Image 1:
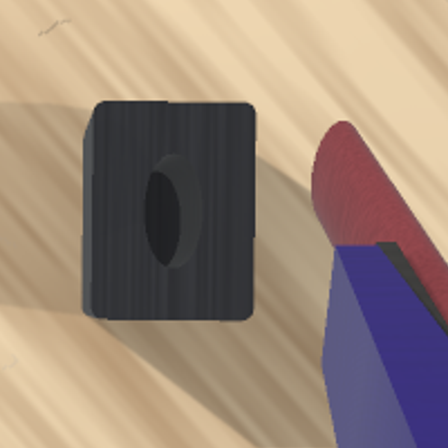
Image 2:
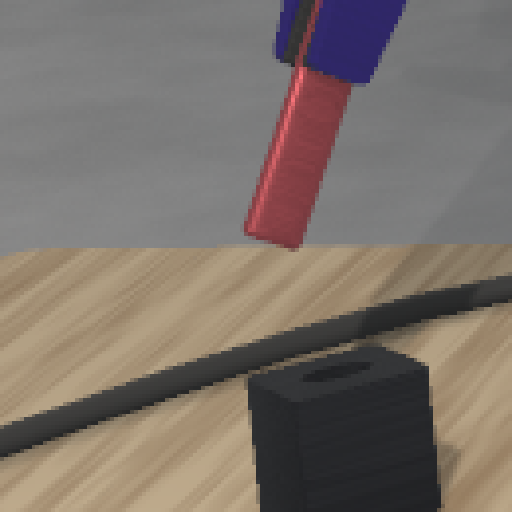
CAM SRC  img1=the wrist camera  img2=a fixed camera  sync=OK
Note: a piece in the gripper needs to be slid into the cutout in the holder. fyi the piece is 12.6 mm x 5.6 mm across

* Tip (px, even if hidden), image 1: (335, 171)
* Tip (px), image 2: (270, 243)
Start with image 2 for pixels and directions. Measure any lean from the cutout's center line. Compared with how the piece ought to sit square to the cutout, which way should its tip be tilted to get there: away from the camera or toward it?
Away from the camera
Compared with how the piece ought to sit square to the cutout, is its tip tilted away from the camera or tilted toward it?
Toward it
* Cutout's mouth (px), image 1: (173, 210)
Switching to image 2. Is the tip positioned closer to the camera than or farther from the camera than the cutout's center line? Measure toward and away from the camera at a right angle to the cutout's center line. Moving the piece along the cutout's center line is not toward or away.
Farther
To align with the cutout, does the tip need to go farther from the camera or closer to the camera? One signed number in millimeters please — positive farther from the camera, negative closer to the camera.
-12.4
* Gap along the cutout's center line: 21.5 mm
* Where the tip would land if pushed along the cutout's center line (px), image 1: (295, 187)
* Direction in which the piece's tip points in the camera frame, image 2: [-0.30, 0.94, -0.17]
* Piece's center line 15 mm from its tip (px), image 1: (369, 229)
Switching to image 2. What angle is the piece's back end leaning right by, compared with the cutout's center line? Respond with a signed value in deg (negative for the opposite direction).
23.9
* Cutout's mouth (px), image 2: (336, 372)
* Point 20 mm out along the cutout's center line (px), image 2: (325, 263)
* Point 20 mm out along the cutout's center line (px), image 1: (193, 199)
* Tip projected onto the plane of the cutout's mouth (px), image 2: (282, 358)
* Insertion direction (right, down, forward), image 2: [0.10, 0.99, 0.09]
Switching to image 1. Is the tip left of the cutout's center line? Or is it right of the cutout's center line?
Right
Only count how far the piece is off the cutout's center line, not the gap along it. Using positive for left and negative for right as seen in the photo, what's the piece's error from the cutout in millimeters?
-15.4 mm
